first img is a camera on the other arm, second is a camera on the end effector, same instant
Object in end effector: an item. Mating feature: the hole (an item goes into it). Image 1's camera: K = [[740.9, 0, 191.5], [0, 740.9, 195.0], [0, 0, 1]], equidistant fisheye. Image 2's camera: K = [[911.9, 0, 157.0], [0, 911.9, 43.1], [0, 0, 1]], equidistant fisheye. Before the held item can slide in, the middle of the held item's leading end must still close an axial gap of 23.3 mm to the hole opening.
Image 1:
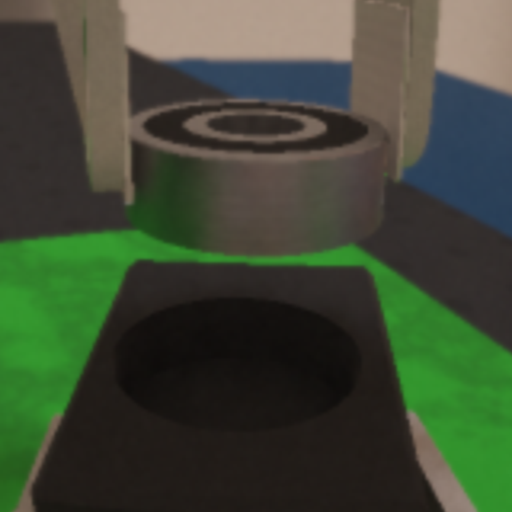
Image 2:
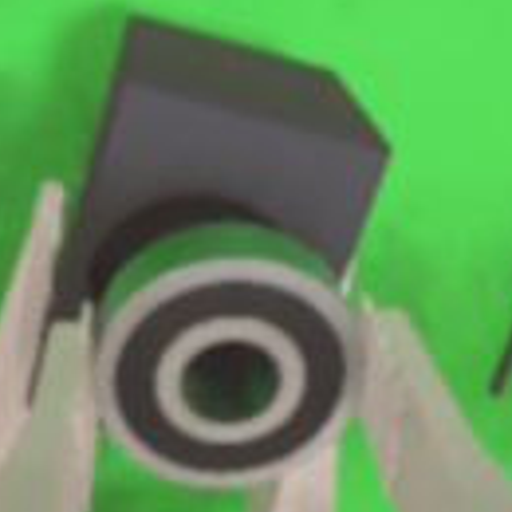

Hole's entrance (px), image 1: (236, 355)
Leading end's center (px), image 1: (253, 207)
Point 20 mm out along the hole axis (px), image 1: (238, 241)
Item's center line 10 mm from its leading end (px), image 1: (255, 144)
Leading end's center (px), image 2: (223, 338)
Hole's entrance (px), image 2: (194, 296)
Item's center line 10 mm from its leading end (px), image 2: (228, 371)
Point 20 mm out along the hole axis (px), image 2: (199, 354)
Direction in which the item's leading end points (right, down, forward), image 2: [-0.02, -0.20, 0.98]
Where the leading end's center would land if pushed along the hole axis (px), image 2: (214, 272)
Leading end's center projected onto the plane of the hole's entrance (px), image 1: (250, 337)
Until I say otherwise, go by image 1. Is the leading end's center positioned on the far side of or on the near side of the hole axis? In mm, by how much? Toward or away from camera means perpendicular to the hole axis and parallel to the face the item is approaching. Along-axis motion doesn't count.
5.7 mm to the far side
